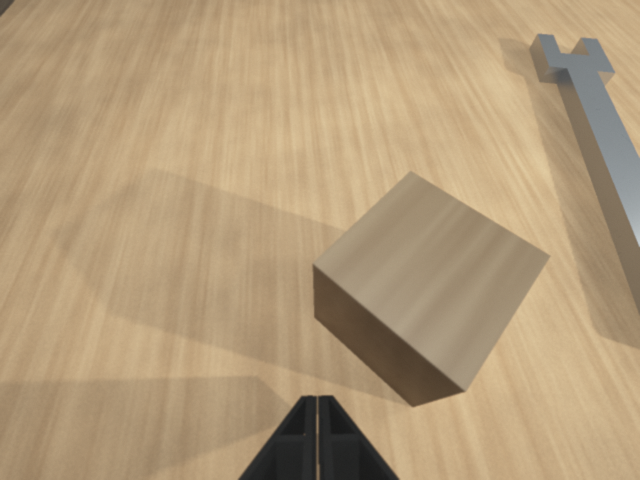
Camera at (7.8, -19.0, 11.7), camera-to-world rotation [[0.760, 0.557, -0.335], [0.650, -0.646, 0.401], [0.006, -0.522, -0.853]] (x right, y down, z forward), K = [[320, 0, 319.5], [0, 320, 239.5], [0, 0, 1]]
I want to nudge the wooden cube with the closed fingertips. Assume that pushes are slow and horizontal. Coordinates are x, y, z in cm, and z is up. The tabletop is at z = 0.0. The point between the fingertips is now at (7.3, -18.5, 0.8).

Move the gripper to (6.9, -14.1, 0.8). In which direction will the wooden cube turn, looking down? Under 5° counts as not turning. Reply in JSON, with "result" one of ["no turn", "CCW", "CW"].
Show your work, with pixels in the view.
The push goes from (317, 410) to (386, 297).
In the view, it goes mostly up.
The center of mass is at (411, 292). Projected to the push's height, it's at (401, 307).
The push's line passes left of the center of mass.
Pushing up, left of the center of mass, turns it clockwise.
Answer: {"result": "CW"}
